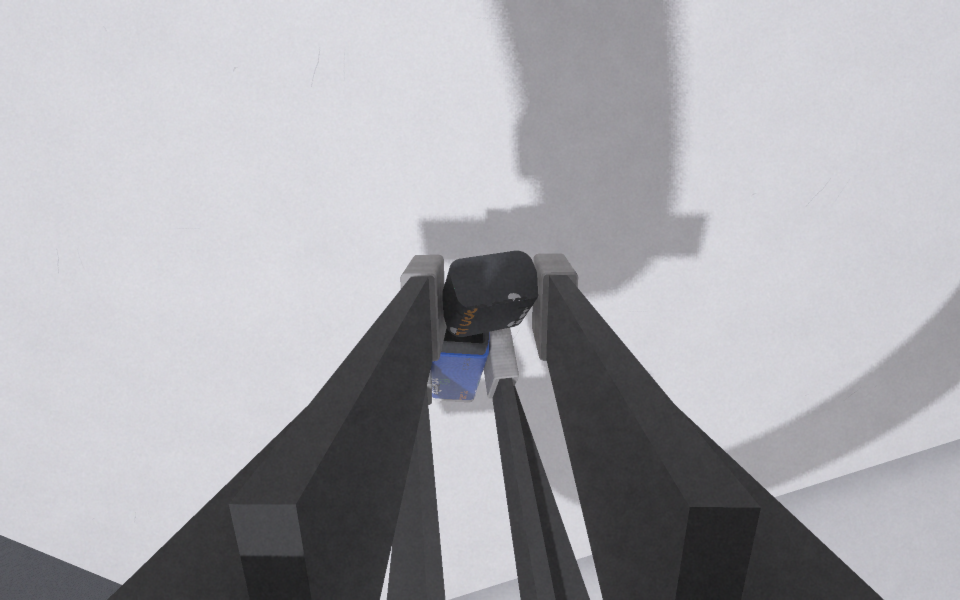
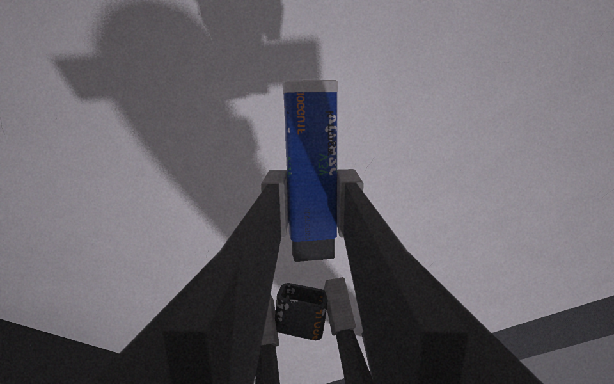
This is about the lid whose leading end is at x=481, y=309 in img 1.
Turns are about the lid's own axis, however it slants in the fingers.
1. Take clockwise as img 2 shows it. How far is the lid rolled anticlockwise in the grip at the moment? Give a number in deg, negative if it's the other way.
-17
